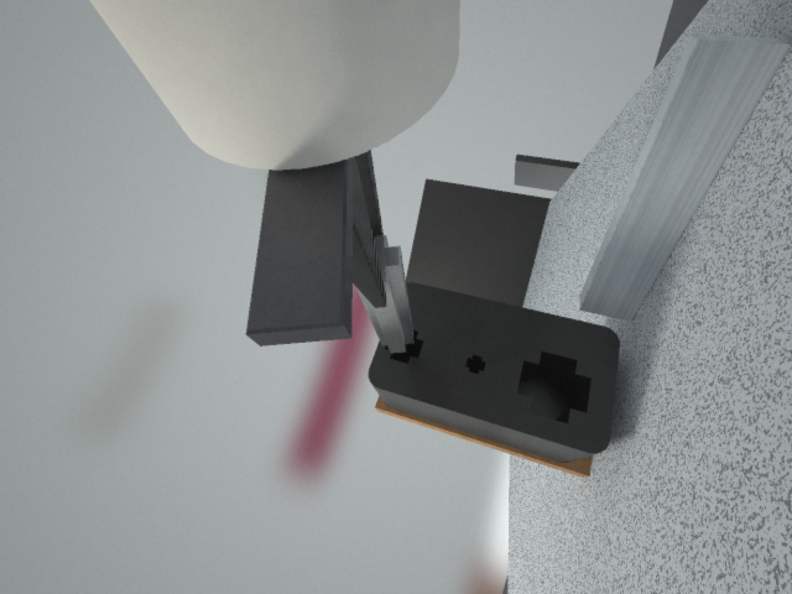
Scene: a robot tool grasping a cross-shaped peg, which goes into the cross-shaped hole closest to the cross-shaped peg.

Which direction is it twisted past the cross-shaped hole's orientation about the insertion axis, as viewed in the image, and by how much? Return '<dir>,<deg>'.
counterclockwise,21

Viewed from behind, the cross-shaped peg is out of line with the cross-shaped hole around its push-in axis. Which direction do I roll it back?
Clockwise

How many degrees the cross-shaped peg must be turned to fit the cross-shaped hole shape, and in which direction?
21° clockwise

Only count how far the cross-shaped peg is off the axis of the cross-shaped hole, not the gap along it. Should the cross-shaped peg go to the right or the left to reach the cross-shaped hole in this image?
The right

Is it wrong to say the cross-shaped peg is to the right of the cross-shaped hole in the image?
Yes

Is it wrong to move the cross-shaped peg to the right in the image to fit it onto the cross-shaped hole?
No

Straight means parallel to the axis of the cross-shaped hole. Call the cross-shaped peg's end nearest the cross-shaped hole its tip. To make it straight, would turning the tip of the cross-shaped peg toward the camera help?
Yes

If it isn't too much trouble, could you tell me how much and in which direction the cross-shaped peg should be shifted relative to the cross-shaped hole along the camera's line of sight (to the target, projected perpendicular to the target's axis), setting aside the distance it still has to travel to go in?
3.5 mm toward the camera

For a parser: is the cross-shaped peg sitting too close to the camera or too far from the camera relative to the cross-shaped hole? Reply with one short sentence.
It is too far from the camera.
